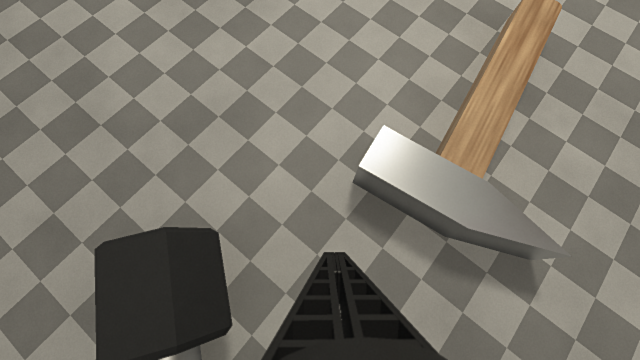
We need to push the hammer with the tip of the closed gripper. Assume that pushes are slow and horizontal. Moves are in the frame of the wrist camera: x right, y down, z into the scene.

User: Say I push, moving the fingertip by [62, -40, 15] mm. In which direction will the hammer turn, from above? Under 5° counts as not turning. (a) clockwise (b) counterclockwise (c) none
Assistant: c

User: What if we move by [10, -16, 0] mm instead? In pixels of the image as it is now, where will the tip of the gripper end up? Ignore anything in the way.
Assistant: [354, 234]

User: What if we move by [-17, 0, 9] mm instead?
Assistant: [300, 261]
